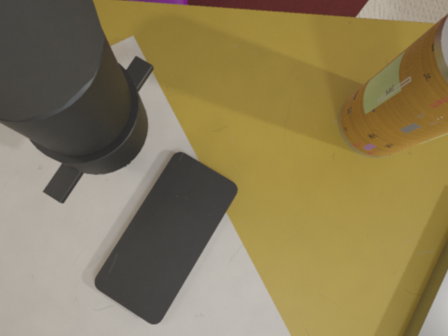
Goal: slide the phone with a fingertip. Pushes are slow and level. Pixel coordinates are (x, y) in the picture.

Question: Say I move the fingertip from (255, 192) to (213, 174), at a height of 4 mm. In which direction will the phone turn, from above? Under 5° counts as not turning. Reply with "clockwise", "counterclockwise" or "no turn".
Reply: counterclockwise
